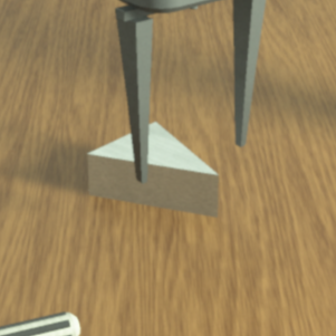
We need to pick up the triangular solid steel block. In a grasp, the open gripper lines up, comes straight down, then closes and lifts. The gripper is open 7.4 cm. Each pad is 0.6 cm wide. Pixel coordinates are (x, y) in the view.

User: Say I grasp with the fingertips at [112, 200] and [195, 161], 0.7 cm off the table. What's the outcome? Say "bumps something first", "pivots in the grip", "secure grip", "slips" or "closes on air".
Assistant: secure grip
